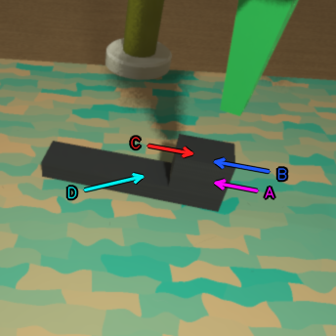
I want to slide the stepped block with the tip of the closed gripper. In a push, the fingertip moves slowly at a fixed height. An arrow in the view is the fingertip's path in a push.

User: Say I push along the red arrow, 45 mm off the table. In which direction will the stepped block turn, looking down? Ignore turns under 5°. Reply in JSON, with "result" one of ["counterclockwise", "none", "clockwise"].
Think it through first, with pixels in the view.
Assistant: The push goes from [149, 145] to [191, 153].
In the view, it goes mostly right.
The center of mass is at [154, 171]. Projected to the push's height, it's at [159, 147].
The push's line passes through the center of mass.
Pushing right, through the center of mass, slides it with almost no turn.
Answer: {"result": "none"}
